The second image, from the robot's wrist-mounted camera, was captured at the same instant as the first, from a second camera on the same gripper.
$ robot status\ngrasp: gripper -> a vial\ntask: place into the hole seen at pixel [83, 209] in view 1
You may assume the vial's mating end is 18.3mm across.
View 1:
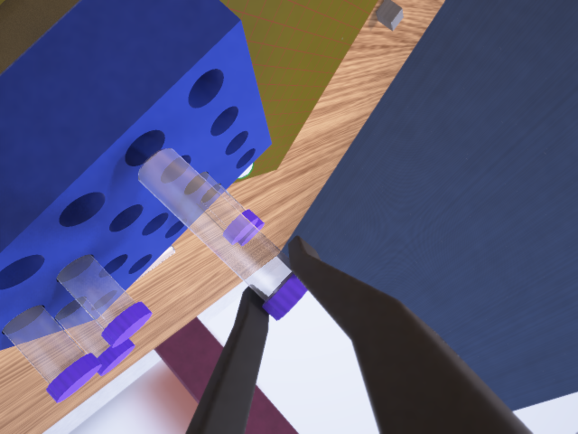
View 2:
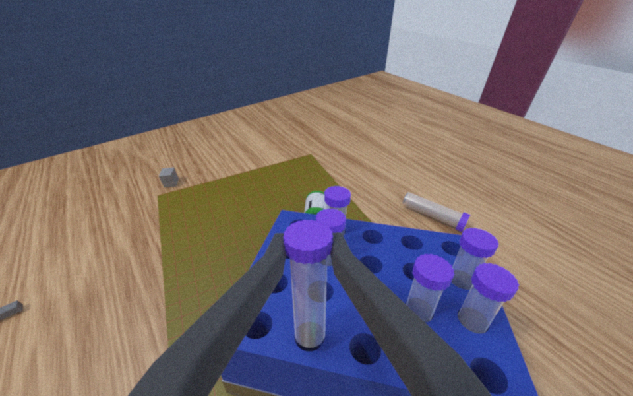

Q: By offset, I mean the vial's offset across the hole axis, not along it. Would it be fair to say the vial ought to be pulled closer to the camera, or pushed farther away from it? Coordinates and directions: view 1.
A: pushed
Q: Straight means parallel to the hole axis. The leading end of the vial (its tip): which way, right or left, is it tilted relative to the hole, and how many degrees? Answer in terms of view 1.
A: Left, 2°
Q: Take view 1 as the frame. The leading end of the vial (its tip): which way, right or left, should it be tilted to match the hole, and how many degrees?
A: Right, 2°
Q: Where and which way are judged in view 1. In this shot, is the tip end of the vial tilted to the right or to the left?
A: It's tilted to the left.
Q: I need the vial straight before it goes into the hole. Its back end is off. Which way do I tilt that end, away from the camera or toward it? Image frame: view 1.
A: Toward the camera.
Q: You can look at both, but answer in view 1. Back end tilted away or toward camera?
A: away
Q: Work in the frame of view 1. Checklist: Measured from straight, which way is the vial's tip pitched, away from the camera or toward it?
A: The tip is pitched 2° toward the camera.
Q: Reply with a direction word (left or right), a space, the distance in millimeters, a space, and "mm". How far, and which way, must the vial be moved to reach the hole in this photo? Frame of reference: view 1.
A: left 32.2 mm
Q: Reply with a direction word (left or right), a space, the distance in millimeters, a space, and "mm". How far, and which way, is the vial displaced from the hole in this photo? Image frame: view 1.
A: right 32.2 mm
